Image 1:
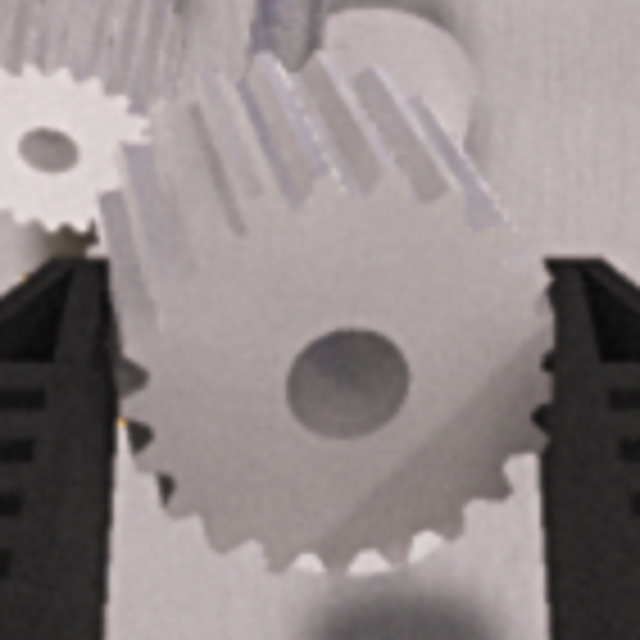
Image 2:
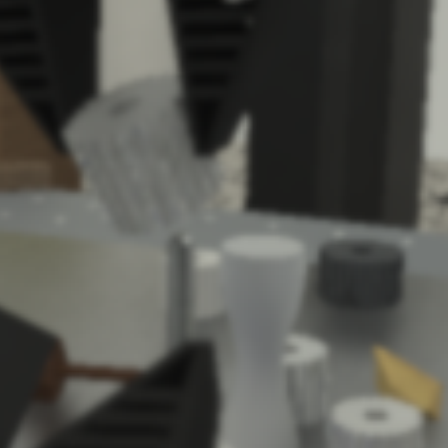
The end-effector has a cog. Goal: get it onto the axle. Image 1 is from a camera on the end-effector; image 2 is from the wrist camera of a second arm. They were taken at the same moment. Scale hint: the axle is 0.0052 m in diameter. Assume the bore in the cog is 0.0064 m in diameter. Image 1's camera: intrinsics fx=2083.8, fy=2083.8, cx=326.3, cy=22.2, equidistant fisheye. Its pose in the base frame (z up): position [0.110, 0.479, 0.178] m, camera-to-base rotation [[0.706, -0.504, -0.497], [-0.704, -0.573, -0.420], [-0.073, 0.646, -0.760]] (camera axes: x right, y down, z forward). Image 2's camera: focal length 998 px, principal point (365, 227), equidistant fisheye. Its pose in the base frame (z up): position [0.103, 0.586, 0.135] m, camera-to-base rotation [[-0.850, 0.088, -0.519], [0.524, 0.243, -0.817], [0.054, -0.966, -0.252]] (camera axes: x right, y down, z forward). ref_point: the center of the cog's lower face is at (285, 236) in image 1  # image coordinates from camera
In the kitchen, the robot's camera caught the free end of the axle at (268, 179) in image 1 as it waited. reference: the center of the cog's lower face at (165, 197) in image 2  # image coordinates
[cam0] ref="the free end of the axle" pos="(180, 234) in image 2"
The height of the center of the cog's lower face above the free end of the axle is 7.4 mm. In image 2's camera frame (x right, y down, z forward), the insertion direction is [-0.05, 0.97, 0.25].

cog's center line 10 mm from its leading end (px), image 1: (315, 308)
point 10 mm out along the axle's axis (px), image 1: (252, 299)
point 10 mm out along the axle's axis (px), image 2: (181, 181)
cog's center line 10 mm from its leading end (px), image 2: (144, 151)
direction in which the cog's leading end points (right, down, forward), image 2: [0.28, 0.80, 0.53]
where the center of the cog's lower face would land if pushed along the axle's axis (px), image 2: (165, 237)
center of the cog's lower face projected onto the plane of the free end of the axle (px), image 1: (295, 149)

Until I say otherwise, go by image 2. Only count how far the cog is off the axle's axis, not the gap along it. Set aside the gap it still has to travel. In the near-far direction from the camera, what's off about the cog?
It's too near the camera.

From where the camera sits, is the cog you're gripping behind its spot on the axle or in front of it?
In front

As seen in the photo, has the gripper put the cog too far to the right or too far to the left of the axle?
It has put it too far to the left.

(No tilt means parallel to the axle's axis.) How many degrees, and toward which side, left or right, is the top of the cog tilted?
22.4 degrees, left

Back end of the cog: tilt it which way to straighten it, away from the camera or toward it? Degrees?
Away from the camera, 15.6°

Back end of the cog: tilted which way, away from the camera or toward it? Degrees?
Toward the camera, 15.6°

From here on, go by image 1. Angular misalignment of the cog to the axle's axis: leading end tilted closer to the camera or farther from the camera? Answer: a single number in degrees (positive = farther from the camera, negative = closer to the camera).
24.5

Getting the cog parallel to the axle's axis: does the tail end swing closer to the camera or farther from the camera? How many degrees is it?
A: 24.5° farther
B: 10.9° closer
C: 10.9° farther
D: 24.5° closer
A
